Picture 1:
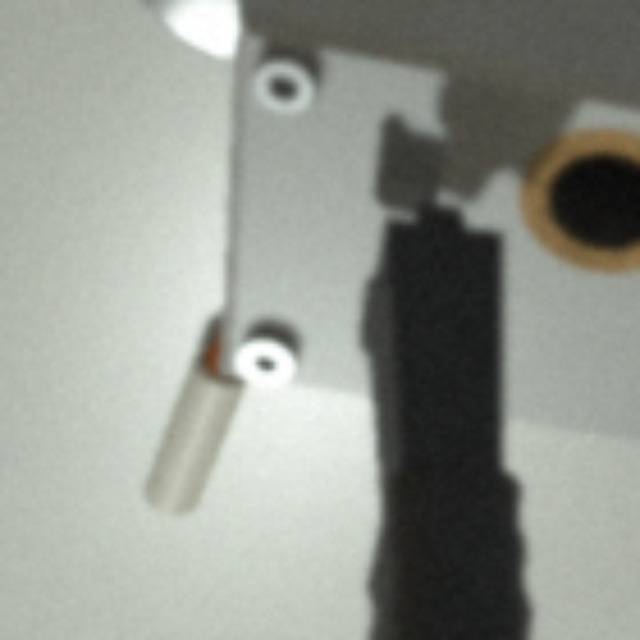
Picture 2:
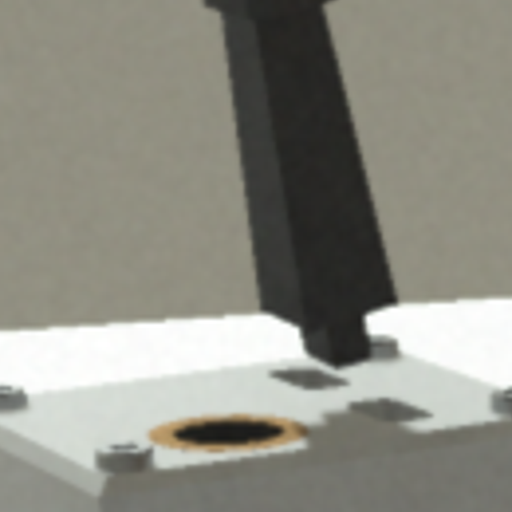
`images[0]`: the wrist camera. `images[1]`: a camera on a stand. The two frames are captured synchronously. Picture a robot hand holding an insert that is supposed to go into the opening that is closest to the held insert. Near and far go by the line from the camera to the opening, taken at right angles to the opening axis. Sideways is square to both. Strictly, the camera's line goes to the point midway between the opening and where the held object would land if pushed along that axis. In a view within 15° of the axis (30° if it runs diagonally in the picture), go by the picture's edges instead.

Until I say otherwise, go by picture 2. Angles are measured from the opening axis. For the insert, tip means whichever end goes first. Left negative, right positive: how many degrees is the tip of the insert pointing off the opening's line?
9°

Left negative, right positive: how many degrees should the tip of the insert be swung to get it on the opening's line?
-9°

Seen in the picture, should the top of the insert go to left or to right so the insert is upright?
right

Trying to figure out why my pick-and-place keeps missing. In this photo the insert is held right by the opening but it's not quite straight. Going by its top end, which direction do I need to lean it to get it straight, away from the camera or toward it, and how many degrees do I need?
Away from the camera, 5°

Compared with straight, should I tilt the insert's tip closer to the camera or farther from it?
Closer to the camera.

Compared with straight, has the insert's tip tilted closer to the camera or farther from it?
Farther from the camera.

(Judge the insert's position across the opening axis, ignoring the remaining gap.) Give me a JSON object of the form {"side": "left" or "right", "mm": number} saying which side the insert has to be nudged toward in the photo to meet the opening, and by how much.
{"side": "right", "mm": 5.5}

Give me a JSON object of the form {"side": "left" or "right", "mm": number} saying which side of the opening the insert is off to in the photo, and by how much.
{"side": "left", "mm": 5.5}

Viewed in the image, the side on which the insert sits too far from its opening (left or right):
Left

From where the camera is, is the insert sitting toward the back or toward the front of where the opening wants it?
back
